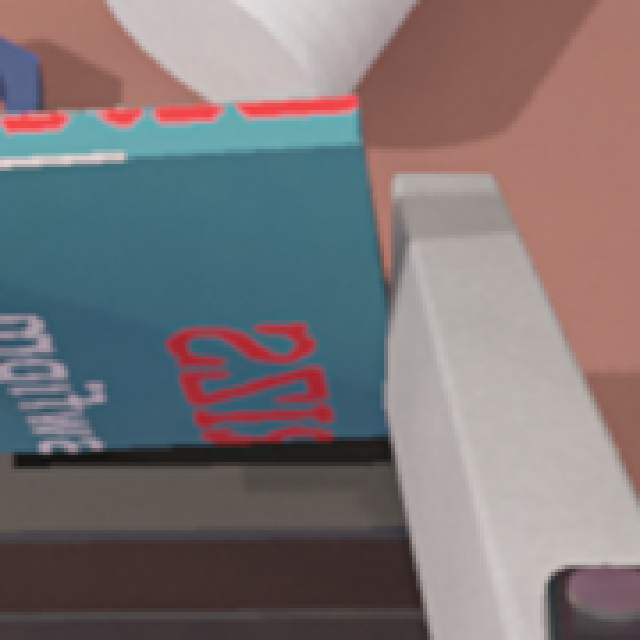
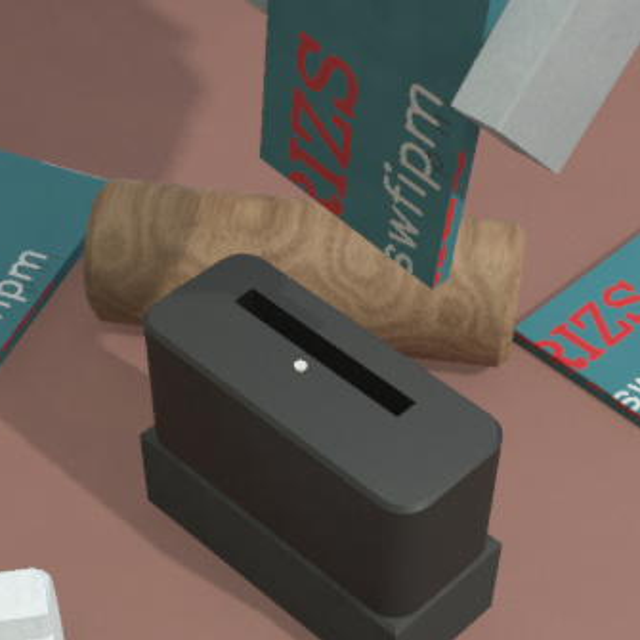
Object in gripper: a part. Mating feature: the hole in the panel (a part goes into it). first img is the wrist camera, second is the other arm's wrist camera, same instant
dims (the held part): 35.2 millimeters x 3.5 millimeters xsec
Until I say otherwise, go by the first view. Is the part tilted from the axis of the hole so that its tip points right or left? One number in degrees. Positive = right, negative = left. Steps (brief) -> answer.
Tip at (199, 424)
50 mm back along its center line: (110, 187)
If it were straight, that would be at (186, 195)
The difference has a component of 76.1 px left
At about 14.66 px/mm, that's 76.1 / 14.66 = 5.2 mm
Its top leans asin(5.2 / 50) = 6° that way, so its tip points right
Answer: 6

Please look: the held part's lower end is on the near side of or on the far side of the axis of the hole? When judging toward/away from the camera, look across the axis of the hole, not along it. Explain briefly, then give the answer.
The first view: tip at (199, 424), hole at (204, 443)
The second view: tip at (351, 217), hole at (322, 350)
Let g be the gap along the axis, d the offset away from the first view's camera, and s the offset to the right in the first view
s ≈ -0.3 mm
In the first view it looks 1.6 mm out along the axis: 0.3 g + 0.95 d = 1.6
In the second view it looks 19.4 mm out along the axis: 0.71 g - 0.53 d + 0.46 s = 19.4
Solving: g = 23.3 mm, d = -5.7 mm
Answer: Near side

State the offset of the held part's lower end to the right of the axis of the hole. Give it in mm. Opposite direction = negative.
-0.3

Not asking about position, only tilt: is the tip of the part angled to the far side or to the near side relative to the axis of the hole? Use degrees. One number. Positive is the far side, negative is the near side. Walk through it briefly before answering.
Tip at (199, 424)
50 mm back along its center line: (110, 187)
If it were straight, that would be at (186, 195)
The difference has a component of 14.2 px to the far side
At about 13.55 px/mm, that's 14.2 / 13.55 = 1.0 mm
Its top leans asin(1.0 / 50) = 1° that way, so its tip points to the near side
Answer: -1

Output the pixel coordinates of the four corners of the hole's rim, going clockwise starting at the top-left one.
(14, 423), (394, 419), (396, 464), (12, 468)

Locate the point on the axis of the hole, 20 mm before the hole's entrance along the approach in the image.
(200, 374)

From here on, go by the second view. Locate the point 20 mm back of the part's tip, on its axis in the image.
(365, 110)

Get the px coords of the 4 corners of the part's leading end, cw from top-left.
(259, 158), (276, 147), (448, 278), (432, 291)

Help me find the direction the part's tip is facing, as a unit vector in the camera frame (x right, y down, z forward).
[-0.08, 0.53, 0.85]

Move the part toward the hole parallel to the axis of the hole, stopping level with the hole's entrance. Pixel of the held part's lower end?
(347, 332)

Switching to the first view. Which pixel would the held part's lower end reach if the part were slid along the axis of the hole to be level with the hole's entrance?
(203, 502)
